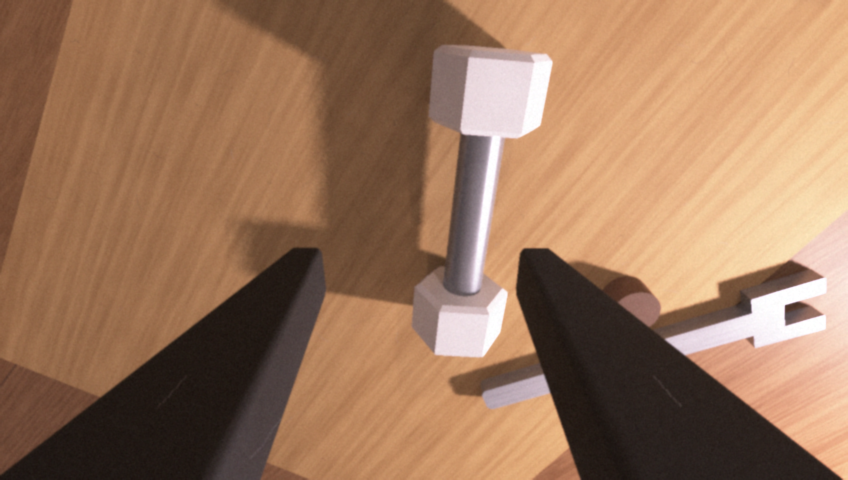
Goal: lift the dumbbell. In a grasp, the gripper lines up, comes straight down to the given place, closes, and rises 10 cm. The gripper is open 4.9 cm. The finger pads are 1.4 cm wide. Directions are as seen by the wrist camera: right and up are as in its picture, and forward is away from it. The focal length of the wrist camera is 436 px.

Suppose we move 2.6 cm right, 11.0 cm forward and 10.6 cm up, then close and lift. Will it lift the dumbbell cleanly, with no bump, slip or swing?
No

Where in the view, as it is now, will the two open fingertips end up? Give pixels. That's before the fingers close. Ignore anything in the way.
(424, 45) and (521, 46)

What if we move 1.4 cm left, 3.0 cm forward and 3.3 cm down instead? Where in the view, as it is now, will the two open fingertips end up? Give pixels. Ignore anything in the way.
(303, 365) and (455, 365)

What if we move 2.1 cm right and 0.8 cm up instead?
(406, 237) and (599, 238)

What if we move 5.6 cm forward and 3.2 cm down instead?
(357, 345) and (486, 345)
